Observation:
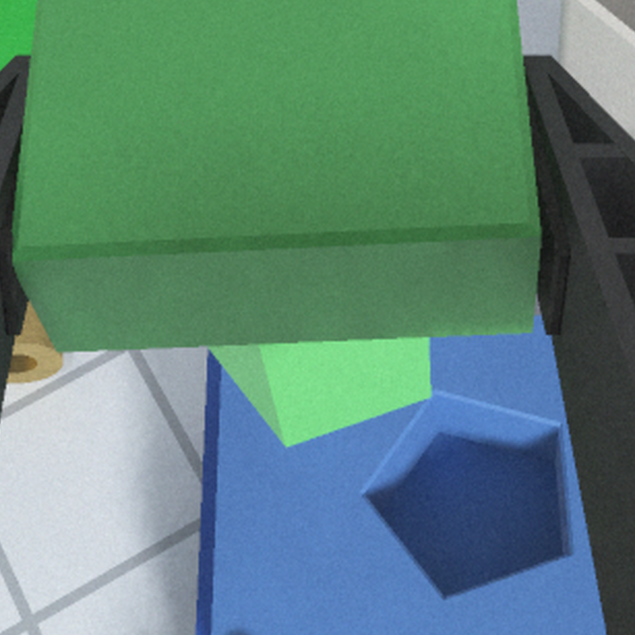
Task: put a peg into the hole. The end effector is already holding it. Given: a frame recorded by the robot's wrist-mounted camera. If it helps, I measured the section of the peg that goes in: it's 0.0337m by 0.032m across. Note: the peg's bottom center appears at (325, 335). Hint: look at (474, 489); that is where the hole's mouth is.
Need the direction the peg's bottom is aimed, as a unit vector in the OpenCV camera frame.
[0.10, 0.53, 0.84]
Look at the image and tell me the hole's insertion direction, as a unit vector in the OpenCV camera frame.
[0.12, 0.53, 0.84]
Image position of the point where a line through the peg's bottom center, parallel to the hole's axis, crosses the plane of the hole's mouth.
(357, 482)
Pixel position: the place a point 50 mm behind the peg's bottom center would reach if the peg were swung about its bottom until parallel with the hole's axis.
(284, 147)
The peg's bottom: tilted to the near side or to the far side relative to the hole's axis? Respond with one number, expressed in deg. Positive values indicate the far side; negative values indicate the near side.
0.2
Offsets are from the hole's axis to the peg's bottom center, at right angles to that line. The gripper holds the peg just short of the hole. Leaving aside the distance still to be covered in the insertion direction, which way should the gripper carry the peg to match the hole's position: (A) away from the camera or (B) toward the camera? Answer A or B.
B
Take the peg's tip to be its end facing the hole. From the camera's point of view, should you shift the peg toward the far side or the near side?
The near side
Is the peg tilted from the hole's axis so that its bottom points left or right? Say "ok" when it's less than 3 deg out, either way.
ok
